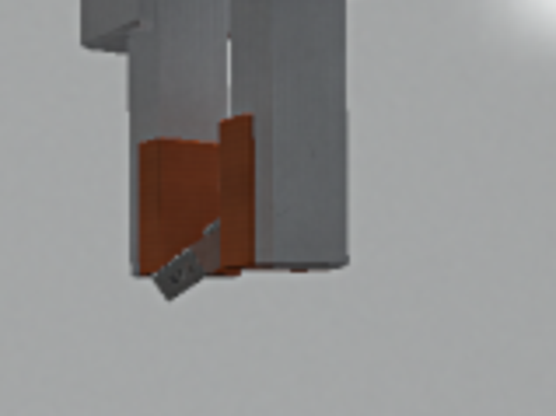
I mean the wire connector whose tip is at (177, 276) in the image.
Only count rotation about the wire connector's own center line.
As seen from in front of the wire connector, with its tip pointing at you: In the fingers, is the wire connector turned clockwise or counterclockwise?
Counterclockwise
